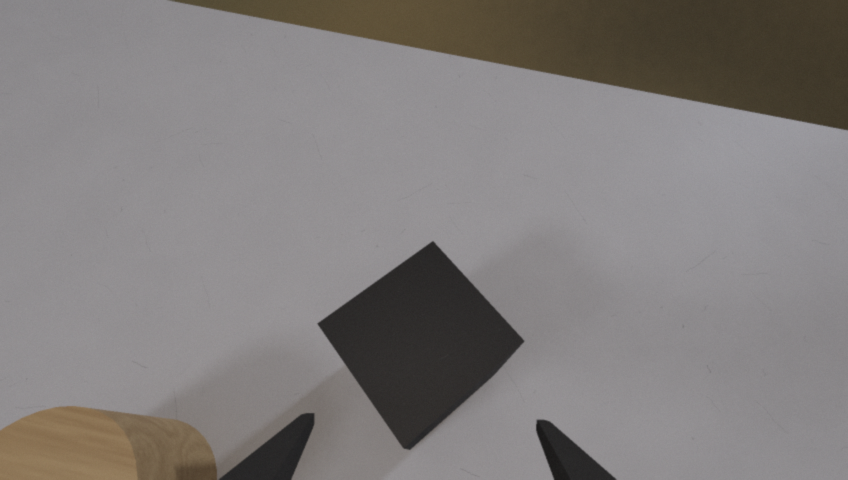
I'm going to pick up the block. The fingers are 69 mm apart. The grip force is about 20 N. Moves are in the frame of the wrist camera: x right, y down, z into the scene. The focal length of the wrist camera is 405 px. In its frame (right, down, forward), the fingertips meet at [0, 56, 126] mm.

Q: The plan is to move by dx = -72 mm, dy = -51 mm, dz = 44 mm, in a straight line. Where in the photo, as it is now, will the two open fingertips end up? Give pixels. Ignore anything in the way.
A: [171, 250] and [335, 254]

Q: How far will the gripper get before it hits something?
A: About 45 mm

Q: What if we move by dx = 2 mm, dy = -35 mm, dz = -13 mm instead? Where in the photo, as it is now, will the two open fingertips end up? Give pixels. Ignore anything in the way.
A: [310, 313] and [558, 320]

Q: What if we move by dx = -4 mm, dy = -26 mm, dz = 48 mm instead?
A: [336, 309] and [496, 313]
